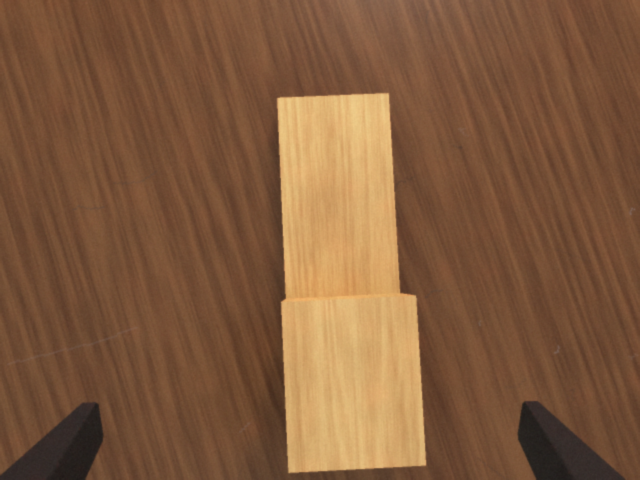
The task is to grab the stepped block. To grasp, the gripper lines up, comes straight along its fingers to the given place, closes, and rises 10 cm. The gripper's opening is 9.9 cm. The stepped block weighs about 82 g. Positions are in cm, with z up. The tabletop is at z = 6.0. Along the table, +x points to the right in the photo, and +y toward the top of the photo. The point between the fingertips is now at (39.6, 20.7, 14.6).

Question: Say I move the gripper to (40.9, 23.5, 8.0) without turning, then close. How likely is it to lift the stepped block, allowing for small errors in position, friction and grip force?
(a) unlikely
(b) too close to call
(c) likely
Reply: c

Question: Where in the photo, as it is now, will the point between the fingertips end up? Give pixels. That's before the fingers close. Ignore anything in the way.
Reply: (346, 292)

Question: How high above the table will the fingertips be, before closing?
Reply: 2.0 cm

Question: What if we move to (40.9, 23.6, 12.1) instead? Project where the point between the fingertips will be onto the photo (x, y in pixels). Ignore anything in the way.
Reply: (354, 293)

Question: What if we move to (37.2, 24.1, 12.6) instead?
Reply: (221, 274)

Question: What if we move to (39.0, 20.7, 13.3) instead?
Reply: (284, 407)
